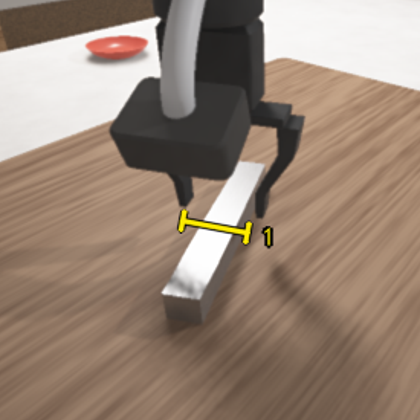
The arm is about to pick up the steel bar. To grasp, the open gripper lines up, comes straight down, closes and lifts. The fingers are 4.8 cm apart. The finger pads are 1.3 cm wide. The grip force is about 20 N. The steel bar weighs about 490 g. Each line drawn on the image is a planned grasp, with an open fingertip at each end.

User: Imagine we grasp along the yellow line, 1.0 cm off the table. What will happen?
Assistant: It's held firmly, and lifts cleanly.
